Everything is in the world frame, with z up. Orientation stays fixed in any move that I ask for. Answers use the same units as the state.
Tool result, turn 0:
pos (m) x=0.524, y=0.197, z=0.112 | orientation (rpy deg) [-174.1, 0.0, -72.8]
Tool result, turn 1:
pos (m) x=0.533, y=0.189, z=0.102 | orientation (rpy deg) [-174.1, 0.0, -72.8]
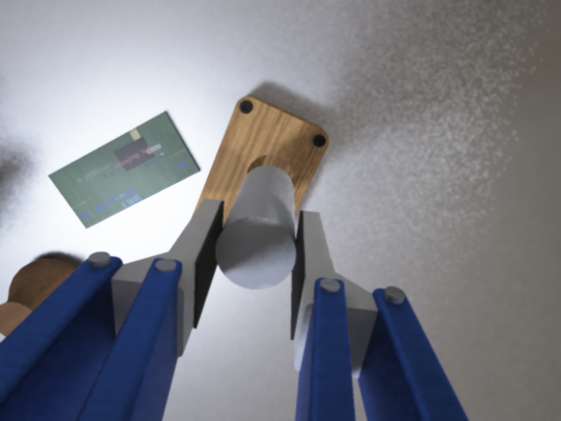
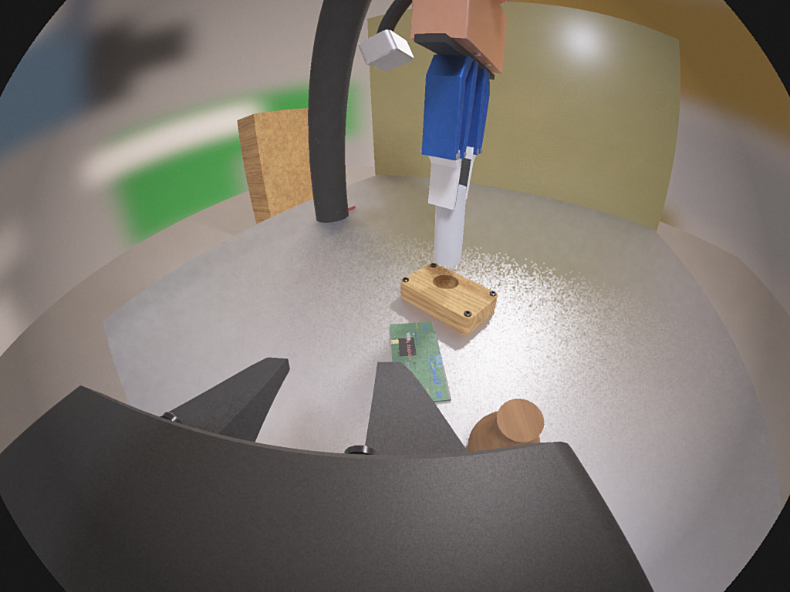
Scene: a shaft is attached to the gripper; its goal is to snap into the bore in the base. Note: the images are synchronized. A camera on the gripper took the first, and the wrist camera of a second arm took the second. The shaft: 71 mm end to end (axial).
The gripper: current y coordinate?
0.189 m

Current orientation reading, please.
[-174.1, 0.0, -72.8]
